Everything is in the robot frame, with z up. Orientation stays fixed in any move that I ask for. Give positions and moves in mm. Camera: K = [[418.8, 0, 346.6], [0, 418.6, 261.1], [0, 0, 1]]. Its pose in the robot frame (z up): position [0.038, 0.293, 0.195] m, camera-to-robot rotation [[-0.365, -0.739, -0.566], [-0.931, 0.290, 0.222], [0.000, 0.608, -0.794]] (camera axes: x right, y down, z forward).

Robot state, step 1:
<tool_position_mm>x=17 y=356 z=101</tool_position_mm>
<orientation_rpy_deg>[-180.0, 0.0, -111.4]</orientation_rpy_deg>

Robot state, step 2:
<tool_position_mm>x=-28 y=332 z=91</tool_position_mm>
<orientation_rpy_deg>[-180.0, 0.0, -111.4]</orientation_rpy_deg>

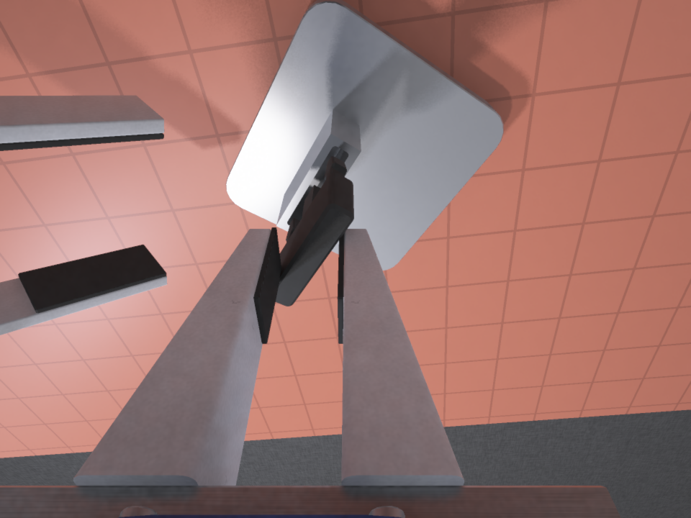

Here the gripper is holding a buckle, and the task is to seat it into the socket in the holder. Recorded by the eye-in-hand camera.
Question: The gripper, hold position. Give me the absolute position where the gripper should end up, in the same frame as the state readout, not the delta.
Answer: x=-28 y=332 z=91
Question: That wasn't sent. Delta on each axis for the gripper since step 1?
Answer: x=-45 y=-24 z=-10
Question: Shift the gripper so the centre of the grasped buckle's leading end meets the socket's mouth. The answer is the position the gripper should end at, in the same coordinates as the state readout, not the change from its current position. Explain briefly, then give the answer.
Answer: Now at x=-28 y=332 z=91
Move by x=0 y=0 z=-3
x: -28 + 0 = -28
y: 332 + 0 = 332
z: 91 - 3 = 88
Final answer: x=-28 y=332 z=88
